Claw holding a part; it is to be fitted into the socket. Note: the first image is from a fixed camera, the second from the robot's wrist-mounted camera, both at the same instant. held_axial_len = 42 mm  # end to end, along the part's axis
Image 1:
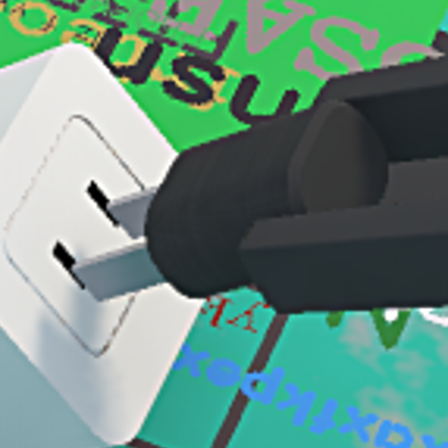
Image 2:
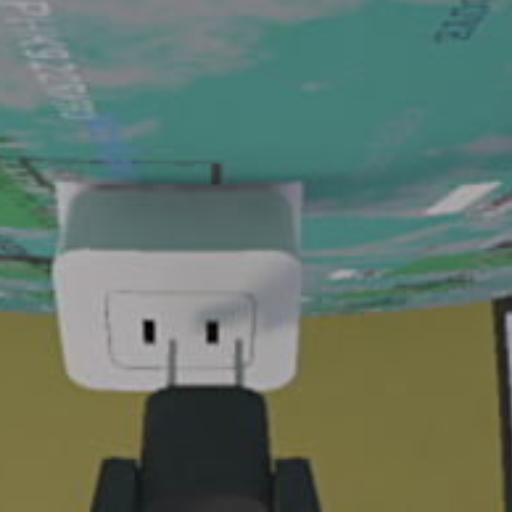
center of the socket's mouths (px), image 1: (87, 234)
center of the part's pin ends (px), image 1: (102, 251)
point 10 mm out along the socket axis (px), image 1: (141, 217)
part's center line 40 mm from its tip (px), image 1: (335, 179)
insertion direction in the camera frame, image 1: [-0.63, 0.22, 0.74]
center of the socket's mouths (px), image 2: (180, 332)
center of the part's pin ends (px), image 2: (205, 348)
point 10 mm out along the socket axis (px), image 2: (179, 367)
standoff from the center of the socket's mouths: 5 mm
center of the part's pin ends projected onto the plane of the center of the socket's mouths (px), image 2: (205, 331)
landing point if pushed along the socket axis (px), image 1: (75, 260)

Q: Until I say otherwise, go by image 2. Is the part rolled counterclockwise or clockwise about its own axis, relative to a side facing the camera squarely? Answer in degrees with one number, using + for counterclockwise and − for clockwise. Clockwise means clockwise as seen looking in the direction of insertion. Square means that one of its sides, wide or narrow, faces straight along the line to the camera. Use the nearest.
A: 0

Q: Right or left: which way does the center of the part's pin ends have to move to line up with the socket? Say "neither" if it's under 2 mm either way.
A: left

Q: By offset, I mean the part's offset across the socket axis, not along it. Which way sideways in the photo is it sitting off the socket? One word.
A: right

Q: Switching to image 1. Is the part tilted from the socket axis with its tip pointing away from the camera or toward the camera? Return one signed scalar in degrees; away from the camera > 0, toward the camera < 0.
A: 0
